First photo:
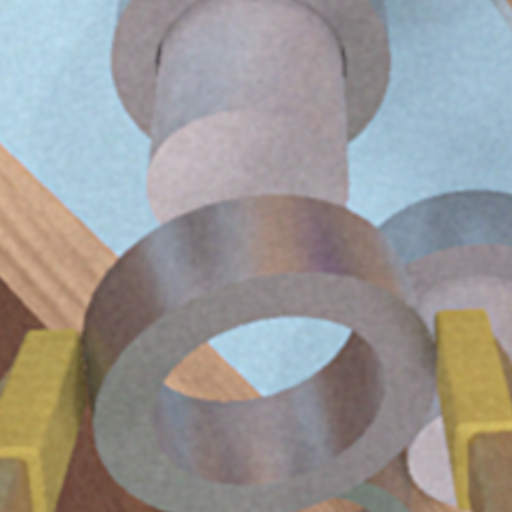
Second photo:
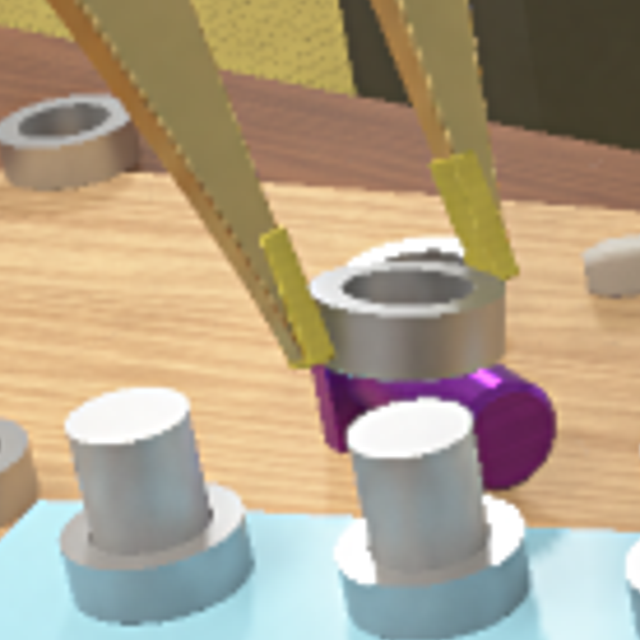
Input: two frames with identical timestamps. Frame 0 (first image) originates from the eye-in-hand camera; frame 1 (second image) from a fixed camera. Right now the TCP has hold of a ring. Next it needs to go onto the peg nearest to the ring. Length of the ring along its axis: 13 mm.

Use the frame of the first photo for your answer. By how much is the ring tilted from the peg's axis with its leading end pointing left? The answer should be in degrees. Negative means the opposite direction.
11
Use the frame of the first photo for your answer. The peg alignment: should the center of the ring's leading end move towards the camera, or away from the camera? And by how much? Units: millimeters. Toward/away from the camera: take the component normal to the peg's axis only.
towards, 4 mm
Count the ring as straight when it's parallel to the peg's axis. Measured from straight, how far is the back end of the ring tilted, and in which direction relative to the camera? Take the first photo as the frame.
2°, toward the camera
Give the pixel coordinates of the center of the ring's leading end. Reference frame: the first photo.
(249, 322)
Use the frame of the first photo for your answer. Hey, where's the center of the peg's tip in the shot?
(248, 190)
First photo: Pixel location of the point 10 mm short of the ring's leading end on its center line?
(266, 386)
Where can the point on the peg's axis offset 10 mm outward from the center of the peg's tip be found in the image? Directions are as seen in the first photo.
(247, 247)
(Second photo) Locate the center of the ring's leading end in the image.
(408, 351)
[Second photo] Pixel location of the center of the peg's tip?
(409, 428)
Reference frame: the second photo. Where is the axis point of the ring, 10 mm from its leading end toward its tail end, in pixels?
(407, 301)
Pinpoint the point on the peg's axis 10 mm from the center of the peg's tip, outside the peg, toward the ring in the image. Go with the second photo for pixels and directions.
(401, 382)
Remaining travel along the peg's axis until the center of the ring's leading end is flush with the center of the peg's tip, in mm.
18 mm
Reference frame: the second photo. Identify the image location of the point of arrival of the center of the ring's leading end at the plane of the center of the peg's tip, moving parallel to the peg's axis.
(422, 434)
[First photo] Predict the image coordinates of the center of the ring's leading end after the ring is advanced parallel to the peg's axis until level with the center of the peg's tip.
(251, 216)
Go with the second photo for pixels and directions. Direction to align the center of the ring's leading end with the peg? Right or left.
left
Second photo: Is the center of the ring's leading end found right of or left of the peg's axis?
right
